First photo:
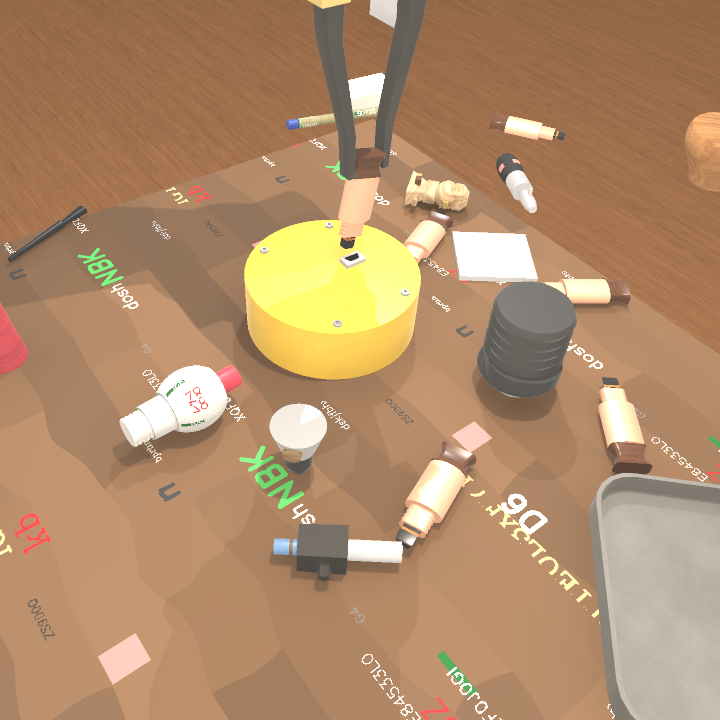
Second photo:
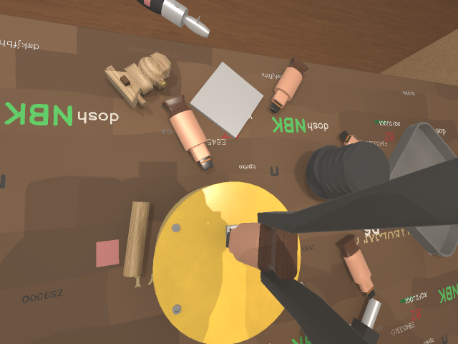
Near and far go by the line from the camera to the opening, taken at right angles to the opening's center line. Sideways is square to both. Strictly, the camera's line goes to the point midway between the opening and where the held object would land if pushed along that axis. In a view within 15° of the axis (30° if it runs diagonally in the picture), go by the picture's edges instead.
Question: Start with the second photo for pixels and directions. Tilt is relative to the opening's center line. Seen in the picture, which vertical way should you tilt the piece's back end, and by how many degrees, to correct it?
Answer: Down, 8°
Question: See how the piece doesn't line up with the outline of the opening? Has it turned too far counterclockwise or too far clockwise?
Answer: clockwise
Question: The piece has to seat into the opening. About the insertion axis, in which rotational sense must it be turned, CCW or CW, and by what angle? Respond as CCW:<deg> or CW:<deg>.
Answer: CCW:11
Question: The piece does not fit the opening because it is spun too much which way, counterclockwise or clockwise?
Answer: clockwise
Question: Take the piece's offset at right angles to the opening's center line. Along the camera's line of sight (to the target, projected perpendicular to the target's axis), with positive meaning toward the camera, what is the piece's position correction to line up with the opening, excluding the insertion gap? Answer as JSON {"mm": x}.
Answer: {"mm": -3.6}
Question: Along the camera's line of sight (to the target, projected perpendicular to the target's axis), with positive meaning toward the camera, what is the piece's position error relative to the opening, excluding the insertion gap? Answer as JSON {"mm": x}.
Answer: {"mm": 3.6}
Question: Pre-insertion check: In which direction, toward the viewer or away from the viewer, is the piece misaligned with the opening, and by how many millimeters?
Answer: Toward the viewer, 3.6 mm
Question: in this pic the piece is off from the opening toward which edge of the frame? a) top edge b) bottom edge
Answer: b
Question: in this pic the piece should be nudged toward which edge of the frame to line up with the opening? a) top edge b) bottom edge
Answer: a
